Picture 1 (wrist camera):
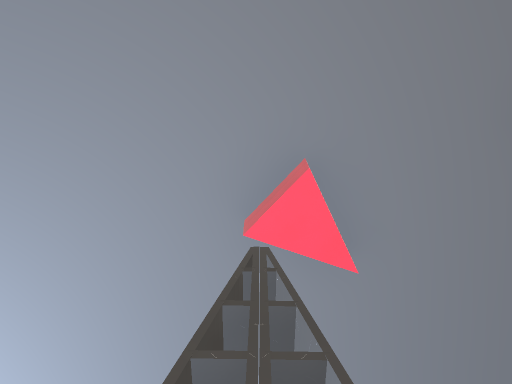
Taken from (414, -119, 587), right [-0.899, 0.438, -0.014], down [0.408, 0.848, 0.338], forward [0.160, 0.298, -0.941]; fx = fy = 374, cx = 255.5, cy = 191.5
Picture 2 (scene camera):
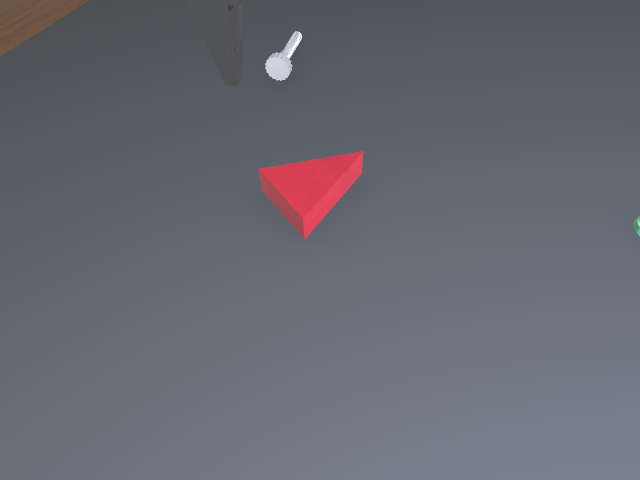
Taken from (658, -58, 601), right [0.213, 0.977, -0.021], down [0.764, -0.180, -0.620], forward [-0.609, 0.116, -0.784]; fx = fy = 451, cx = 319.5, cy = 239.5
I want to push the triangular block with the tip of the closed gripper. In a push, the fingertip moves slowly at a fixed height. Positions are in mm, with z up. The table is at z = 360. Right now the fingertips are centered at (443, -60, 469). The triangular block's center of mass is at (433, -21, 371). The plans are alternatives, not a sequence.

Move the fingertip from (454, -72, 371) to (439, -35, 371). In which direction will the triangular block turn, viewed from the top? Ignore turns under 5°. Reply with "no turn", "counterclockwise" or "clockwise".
no turn

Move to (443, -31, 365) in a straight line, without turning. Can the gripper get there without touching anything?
No

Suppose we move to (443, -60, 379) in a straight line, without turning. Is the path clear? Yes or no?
Yes

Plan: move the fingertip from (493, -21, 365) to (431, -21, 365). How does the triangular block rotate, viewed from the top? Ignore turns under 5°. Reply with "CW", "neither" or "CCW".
CW

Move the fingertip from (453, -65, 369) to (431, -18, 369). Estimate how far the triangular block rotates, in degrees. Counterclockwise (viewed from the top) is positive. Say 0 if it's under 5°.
0

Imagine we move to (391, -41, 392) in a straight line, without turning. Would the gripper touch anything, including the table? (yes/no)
no
